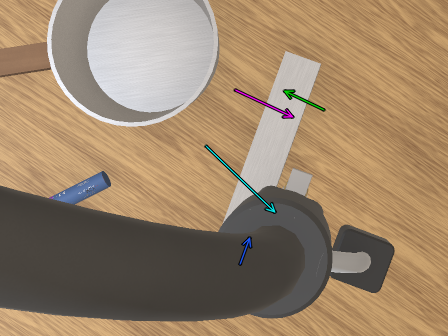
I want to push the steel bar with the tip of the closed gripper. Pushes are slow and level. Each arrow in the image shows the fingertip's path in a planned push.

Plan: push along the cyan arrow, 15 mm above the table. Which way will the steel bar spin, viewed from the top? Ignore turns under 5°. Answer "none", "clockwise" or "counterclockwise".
counterclockwise
